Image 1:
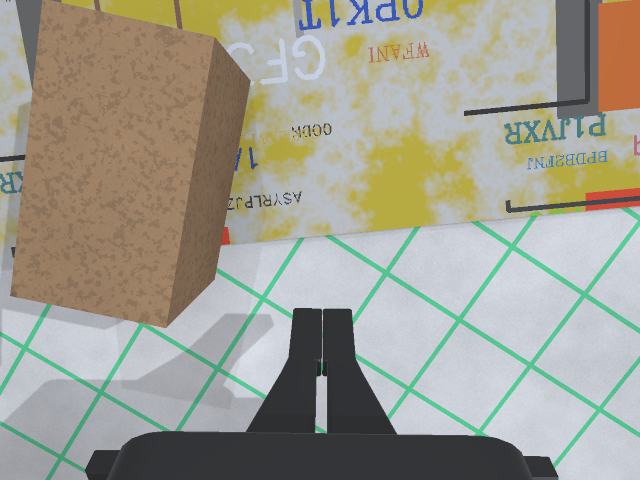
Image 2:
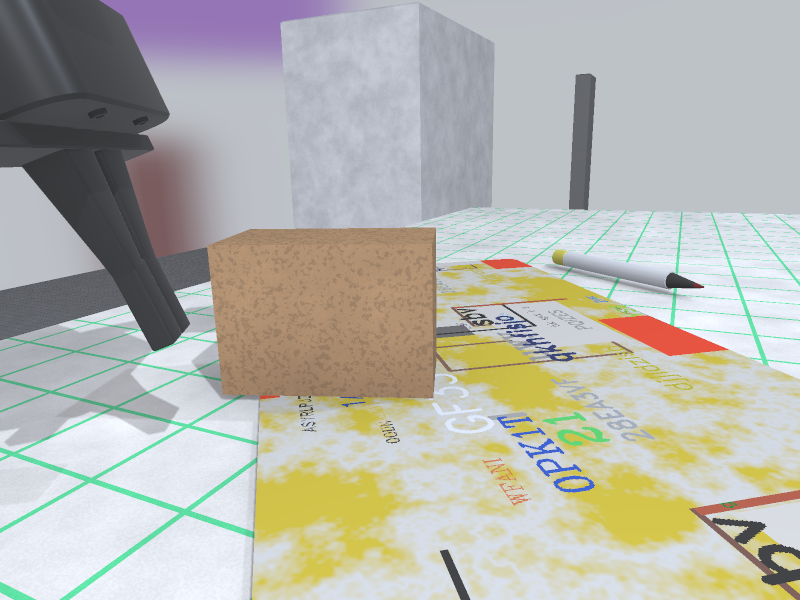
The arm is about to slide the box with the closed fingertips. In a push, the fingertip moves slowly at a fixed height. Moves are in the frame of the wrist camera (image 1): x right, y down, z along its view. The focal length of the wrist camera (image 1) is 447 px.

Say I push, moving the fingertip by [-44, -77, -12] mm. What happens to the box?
It slides, and turns counterclockwise by about 25° (seen from above).

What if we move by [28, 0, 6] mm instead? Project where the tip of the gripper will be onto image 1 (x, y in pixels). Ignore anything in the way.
[399, 313]

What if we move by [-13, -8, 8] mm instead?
[287, 290]

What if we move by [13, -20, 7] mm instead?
[357, 258]

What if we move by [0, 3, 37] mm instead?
[322, 307]
